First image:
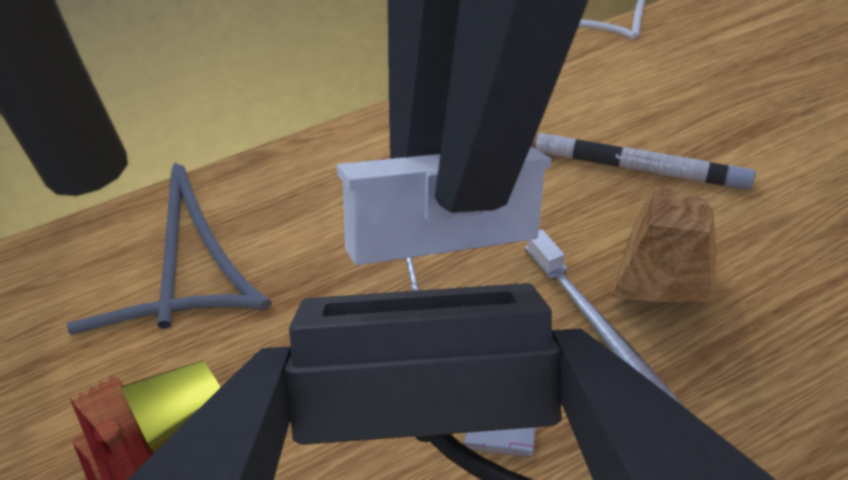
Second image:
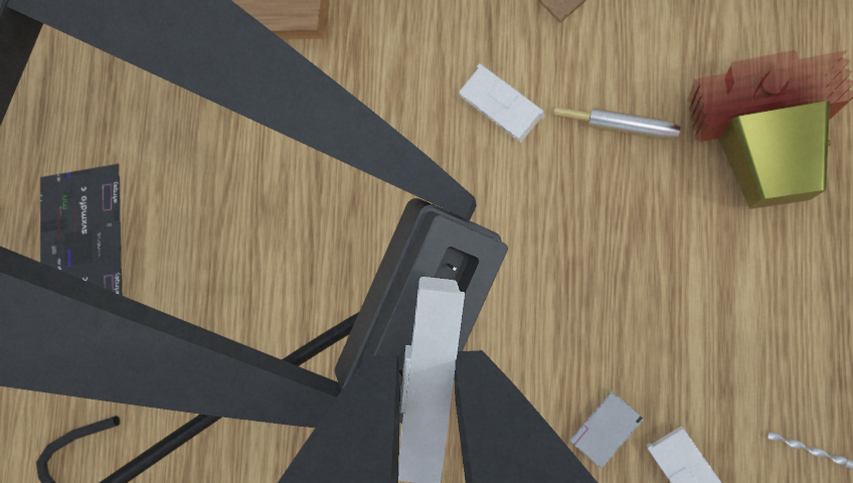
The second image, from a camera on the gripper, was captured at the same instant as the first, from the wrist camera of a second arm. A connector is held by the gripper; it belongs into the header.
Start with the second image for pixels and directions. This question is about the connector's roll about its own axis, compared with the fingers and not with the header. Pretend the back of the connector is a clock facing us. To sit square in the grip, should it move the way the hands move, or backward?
It should move backward, 9°.
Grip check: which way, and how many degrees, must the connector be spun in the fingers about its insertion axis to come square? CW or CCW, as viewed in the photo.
CCW 9°
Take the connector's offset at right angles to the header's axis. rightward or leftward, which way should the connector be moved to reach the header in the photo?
rightward
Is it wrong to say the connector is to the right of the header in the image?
Yes
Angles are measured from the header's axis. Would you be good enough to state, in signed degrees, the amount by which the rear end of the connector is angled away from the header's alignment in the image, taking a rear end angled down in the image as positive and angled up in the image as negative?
-2°
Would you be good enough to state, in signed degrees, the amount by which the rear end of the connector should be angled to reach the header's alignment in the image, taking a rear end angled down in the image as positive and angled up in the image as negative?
+2°
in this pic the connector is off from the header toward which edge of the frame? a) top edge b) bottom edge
b
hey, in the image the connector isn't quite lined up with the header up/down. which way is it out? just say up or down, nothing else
down
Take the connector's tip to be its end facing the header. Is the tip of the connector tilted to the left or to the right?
The tip is tilted to the right.
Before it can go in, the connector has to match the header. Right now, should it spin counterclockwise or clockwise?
clockwise
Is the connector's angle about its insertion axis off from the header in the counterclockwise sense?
Yes.
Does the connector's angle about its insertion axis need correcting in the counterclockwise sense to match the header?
No.
